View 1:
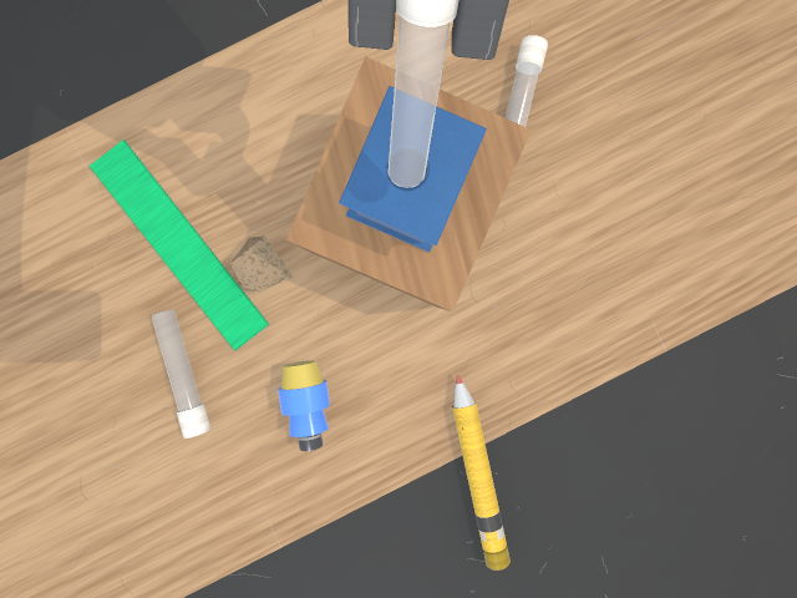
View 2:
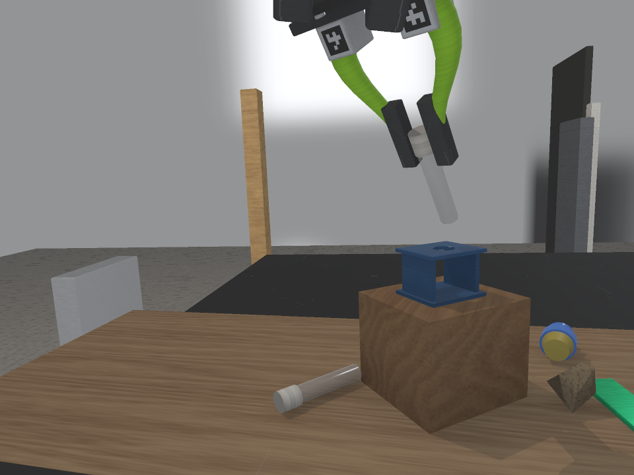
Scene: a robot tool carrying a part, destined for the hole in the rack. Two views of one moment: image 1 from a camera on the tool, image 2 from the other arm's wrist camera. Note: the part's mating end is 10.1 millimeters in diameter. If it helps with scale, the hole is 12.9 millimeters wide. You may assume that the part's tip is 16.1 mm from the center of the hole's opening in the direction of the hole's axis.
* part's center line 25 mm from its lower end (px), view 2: (437, 183)
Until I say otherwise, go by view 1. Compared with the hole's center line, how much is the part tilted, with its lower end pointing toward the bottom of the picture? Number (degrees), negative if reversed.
32
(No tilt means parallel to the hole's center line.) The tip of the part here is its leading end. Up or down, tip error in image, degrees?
Down 32°
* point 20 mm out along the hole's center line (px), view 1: (410, 150)
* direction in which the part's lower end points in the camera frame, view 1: [-0.07, 0.52, 0.85]
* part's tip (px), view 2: (449, 219)
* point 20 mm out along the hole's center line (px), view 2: (443, 213)
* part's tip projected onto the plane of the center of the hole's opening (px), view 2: (449, 246)
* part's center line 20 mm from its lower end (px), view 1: (413, 115)
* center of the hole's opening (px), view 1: (407, 168)
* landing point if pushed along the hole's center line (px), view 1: (404, 187)
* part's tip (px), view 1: (406, 175)
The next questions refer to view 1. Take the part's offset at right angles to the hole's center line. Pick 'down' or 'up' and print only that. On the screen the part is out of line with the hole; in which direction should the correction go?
up
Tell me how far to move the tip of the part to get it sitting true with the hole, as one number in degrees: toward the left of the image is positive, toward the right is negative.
-3°
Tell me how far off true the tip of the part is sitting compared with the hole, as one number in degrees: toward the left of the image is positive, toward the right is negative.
3°
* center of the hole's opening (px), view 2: (443, 248)
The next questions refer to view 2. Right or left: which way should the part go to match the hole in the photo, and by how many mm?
Left, 3.2 mm
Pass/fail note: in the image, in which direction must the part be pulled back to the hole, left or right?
Left
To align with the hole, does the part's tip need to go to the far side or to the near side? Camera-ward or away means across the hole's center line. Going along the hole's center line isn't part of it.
near side
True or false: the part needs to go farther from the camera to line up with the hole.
False
